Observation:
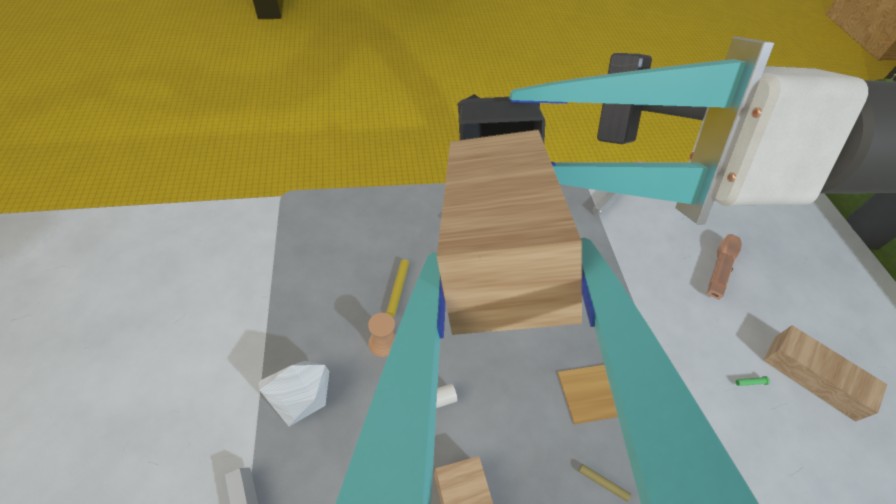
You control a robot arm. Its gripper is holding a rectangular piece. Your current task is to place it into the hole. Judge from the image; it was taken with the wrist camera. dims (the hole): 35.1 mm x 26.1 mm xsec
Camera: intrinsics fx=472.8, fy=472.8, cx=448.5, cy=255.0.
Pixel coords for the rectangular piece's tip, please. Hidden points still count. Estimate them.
(497, 166)
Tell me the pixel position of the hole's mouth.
(502, 150)
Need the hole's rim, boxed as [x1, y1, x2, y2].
[462, 120, 542, 178]
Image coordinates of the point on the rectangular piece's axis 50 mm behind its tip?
(504, 225)
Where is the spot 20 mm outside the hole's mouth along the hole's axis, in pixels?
(504, 166)
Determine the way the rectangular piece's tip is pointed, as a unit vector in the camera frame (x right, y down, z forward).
[0.04, -0.53, 0.85]
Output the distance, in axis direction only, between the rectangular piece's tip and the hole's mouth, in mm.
28 mm
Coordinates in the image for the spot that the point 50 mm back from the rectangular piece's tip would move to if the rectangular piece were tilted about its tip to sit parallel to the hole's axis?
(504, 224)
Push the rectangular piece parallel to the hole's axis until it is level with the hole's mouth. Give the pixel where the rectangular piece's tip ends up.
(494, 143)
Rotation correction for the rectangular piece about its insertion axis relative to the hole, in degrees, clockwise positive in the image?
+5
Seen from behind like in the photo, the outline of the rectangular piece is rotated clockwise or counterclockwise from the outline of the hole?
counterclockwise
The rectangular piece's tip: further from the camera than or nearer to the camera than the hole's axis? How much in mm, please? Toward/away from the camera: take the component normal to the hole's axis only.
nearer, 4 mm
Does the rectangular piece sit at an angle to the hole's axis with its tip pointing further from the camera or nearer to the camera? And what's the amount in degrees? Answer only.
0°
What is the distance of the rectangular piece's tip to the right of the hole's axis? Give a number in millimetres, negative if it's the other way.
-3
